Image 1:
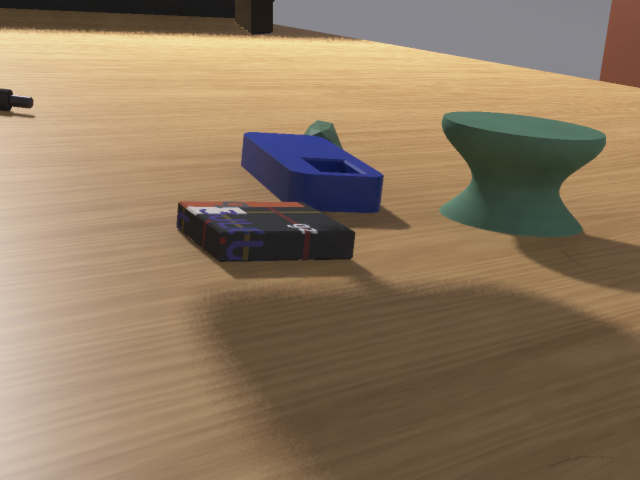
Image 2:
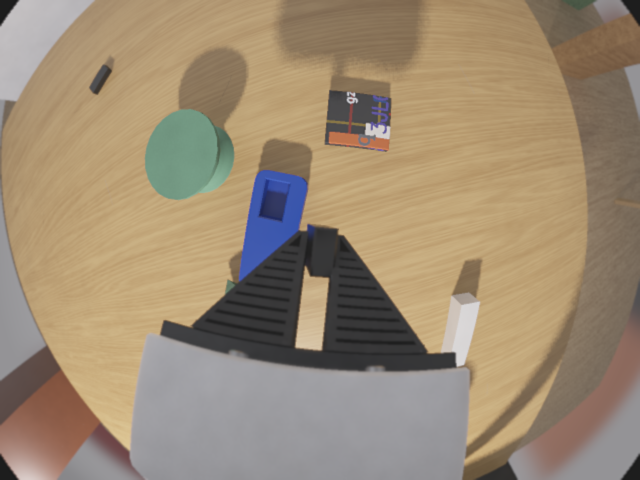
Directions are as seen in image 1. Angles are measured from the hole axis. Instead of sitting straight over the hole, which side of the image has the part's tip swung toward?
Right
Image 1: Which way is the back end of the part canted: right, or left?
It's canted left.
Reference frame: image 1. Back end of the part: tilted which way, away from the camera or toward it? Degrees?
Toward the camera, 10°
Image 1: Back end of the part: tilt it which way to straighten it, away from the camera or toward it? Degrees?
Away from the camera, 10°
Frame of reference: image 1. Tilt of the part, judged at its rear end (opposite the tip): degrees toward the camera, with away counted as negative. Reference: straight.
10°
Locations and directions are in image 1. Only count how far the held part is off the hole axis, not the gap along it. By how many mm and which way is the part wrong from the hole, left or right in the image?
33.4 mm left
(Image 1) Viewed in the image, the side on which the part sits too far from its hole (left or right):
Left
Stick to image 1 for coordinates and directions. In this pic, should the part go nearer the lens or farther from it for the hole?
Nearer
